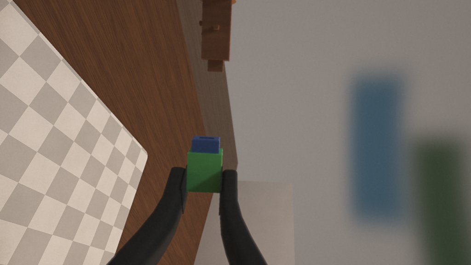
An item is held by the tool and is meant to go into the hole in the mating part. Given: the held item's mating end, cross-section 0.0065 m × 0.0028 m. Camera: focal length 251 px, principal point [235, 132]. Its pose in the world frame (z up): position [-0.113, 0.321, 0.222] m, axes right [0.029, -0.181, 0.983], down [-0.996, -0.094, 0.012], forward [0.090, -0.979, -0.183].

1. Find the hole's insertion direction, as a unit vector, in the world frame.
[-0.96, -0.27, -0.08]
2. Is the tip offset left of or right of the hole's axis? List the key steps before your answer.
Tip at [215, 71], hole at [206, 137]
Gap along the axis ≈ 29.4 mm
Pushed straight in, it lands at [212, 138]
Its miss has a component of 5.9 px right
Scale that way ≈ 2.21 px/mm
Offset = 5.9 / 2.21 = 2.7 mm
So: right
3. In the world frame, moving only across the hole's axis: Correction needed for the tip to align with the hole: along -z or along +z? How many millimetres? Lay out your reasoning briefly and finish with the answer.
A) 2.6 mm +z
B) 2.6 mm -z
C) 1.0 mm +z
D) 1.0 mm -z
Move right ≈ -2.7 mm, along [-0.01, -0.28, 0.96]
Move farther from the camera ≈ 0.1 mm, along [0.28, -0.92, -0.27]
z: -2.7 × 0.96 + 0.1 × -0.27 = -2.6 mm
So: B
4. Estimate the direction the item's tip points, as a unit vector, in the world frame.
[-0.96, -0.27, -0.08]
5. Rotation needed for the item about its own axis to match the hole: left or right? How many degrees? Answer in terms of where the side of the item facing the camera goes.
Unclear from this view: probably between 13° left and 18° right. A closer look or another angle would help.
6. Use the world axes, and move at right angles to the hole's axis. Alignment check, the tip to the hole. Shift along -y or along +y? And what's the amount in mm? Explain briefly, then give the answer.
Move right ≈ -2.7 mm, along [-0.01, -0.28, 0.96]
Move farther from the camera ≈ 0.1 mm, along [0.28, -0.92, -0.27]
y: -2.7 × -0.28 + 0.1 × -0.92 = 0.7 mm
So: 0.7 mm +y
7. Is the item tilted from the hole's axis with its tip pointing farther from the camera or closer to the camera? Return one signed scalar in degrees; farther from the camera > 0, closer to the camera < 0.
0
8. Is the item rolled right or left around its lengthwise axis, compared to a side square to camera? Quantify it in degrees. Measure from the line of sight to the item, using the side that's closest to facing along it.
Can't tell exactly from this view: somewhere between 15° left and 16° right. I'd look again from closer, or from another side.
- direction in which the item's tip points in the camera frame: [-0.05, 0.98, 0.20]
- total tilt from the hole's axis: 1°
